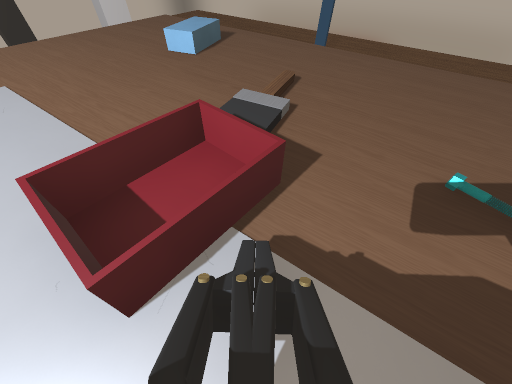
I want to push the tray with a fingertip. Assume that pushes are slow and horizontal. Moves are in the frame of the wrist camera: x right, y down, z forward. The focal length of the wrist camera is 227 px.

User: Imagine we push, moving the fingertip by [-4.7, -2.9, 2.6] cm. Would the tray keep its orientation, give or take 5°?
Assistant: Yes.
